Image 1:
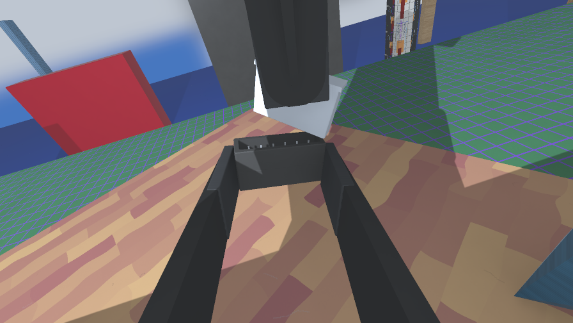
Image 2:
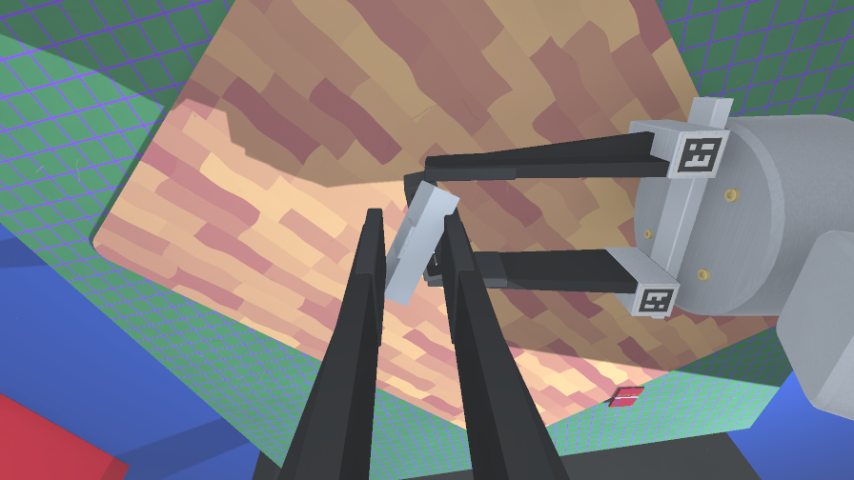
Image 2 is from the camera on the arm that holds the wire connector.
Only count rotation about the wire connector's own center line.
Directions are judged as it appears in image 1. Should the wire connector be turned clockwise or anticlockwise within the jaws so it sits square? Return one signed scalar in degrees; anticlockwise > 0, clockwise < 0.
27

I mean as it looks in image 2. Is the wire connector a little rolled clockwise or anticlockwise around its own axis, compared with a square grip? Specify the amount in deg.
27° clockwise

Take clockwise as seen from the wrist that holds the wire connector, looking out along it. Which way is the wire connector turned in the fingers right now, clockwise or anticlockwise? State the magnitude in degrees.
27° clockwise

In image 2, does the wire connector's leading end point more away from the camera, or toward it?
away

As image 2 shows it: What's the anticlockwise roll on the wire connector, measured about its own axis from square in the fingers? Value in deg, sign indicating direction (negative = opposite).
-27
